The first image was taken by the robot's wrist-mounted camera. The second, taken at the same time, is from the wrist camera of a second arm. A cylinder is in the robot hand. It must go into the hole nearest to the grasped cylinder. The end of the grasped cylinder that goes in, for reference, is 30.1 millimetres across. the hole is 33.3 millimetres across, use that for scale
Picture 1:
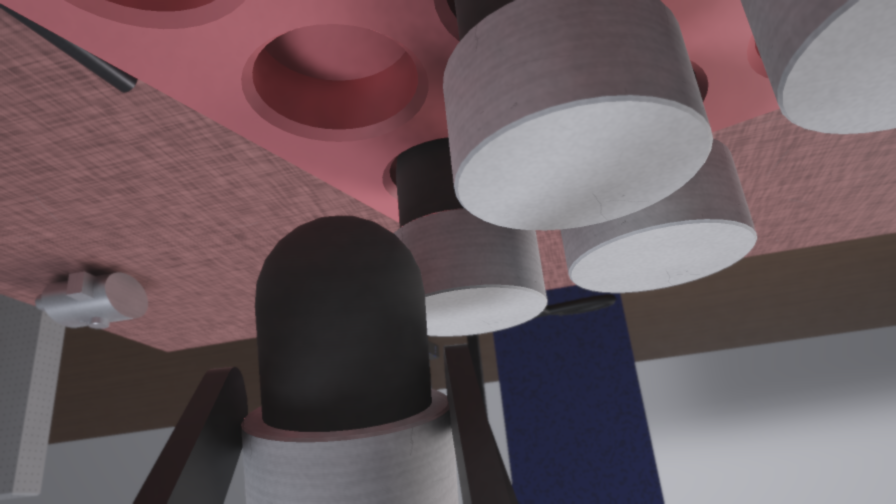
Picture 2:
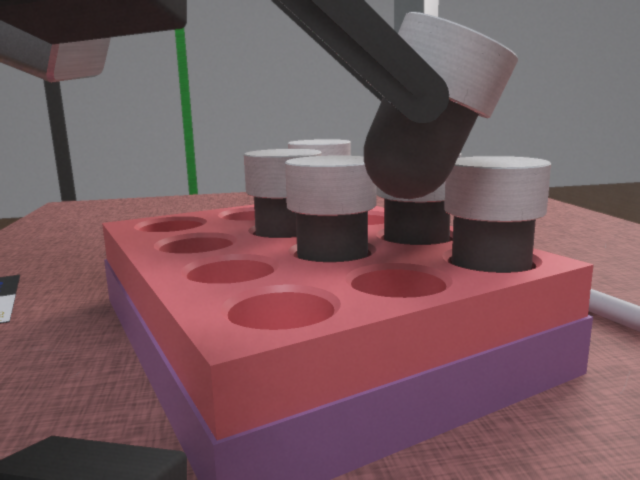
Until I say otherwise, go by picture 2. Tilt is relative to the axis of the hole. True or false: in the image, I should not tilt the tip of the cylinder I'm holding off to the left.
True
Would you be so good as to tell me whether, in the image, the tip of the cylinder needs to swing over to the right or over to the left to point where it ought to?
It needs to swing 23.5° over to the right.
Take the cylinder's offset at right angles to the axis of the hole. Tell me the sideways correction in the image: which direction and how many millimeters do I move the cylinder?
Right, 3.1 mm
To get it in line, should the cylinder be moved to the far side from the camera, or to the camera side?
To the far side from the camera, 0.7 mm.
